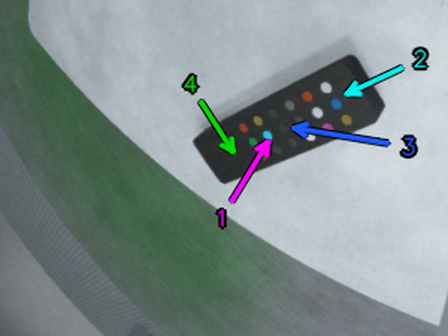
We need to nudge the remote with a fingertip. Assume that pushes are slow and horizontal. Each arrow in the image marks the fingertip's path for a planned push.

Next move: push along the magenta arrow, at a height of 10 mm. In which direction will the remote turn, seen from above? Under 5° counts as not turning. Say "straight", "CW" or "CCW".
CW
